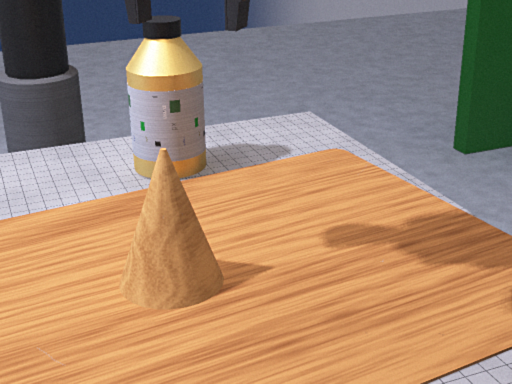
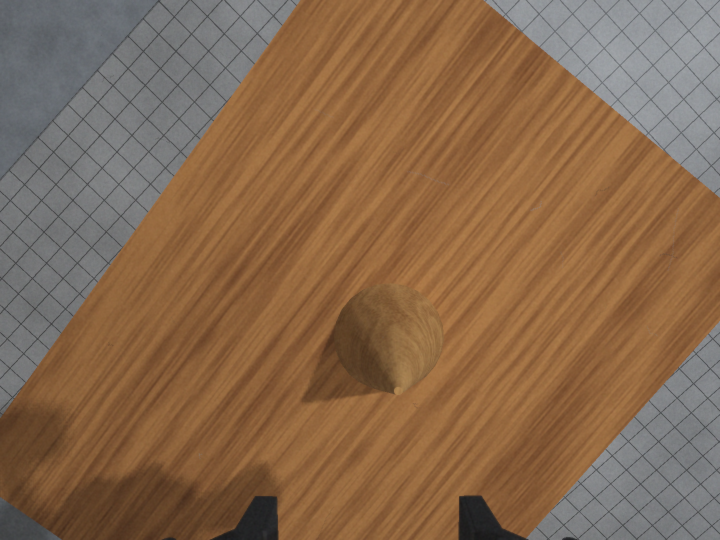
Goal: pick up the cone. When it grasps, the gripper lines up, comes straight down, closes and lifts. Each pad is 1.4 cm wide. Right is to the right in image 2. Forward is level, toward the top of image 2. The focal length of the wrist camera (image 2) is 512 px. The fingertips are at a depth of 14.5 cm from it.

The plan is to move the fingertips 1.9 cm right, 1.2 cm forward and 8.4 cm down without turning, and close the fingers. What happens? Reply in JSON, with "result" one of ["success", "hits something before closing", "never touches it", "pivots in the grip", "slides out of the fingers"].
{"result": "success"}

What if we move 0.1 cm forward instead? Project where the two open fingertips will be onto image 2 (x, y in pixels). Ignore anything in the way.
(277, 516) and (458, 515)

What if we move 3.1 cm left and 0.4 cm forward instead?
(168, 506) and (348, 506)

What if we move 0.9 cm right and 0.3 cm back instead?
(309, 530) and (489, 529)
